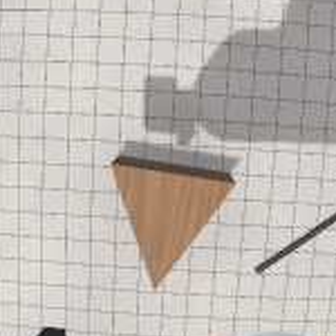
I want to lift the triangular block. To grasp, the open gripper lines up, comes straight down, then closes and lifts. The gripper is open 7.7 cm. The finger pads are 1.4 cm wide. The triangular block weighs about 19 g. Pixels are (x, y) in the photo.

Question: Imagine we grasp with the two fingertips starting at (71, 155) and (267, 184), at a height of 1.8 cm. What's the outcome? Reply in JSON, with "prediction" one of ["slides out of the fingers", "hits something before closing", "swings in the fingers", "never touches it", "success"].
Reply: {"prediction": "success"}
